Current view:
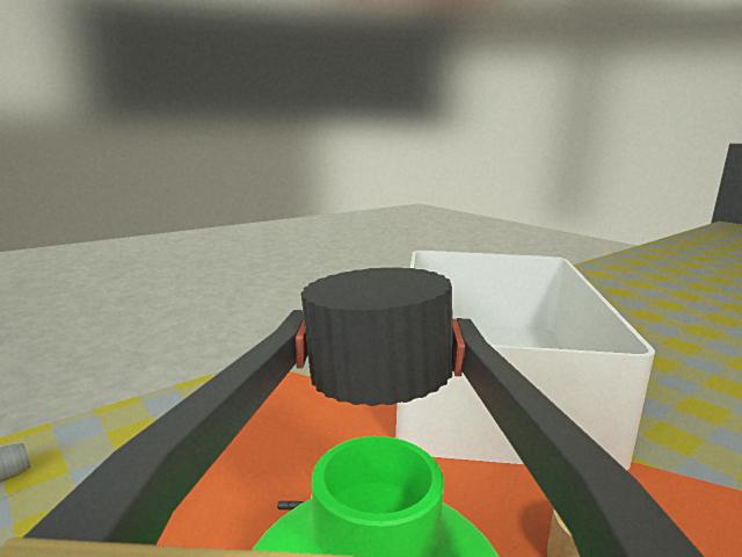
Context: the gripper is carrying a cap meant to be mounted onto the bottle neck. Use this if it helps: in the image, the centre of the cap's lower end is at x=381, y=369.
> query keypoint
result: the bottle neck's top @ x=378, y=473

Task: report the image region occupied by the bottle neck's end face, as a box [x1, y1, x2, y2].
[314, 436, 441, 521]
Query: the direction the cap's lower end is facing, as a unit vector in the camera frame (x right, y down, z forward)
[0.06, 0.96, 0.28]
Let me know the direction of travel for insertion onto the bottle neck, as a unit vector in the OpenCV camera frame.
[-0.02, 0.95, 0.31]
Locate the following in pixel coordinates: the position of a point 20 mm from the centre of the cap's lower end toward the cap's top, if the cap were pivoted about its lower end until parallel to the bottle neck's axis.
x=383, y=302
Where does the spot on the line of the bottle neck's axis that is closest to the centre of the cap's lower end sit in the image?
x=379, y=408
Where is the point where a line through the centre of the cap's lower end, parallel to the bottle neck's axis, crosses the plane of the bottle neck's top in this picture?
x=380, y=428
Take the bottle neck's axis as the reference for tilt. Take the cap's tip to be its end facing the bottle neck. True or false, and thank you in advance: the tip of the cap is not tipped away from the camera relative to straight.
True
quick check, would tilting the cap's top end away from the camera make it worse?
yes
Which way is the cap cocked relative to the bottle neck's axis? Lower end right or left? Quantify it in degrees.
right, 5°
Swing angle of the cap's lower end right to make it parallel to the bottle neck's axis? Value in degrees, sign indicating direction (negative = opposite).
-5
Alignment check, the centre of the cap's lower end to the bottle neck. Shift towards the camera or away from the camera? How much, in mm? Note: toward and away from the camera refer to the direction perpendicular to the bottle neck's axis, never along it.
towards, 20 mm
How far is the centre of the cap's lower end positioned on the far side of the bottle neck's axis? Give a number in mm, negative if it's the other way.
+20
